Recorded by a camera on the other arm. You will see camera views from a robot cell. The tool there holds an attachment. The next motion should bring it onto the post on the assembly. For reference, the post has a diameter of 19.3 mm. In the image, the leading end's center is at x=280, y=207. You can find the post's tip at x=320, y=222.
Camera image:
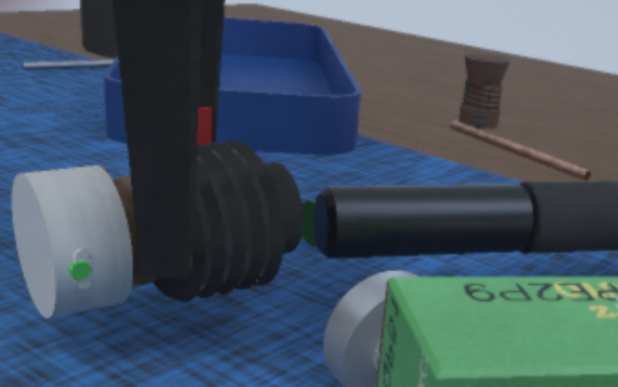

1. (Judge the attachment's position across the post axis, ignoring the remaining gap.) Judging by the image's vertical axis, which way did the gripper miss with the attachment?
Up
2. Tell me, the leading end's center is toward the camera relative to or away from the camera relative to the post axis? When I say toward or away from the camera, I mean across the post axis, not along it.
Away
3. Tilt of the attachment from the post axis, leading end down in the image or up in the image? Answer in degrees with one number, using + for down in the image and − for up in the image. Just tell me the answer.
-7.1
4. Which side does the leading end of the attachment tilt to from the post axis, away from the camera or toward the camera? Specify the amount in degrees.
Away, 16.8 deg
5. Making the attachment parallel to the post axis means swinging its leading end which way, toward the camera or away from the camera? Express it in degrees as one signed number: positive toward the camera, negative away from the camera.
16.8
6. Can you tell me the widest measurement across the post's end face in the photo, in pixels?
58 px
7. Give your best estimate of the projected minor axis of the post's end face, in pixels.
14 px
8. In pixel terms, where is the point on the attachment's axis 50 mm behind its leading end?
x=89, y=237
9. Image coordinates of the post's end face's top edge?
x=319, y=193
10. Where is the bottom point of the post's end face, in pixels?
x=321, y=251
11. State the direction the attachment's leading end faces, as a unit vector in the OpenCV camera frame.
[0.81, -0.18, 0.56]
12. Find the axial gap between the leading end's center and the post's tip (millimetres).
9.8 mm
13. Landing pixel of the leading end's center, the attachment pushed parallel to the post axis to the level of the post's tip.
x=316, y=207
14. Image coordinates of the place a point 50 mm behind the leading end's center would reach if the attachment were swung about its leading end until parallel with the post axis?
x=78, y=211
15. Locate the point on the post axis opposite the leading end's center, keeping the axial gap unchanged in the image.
x=283, y=223
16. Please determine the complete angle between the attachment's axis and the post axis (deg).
18.2 deg
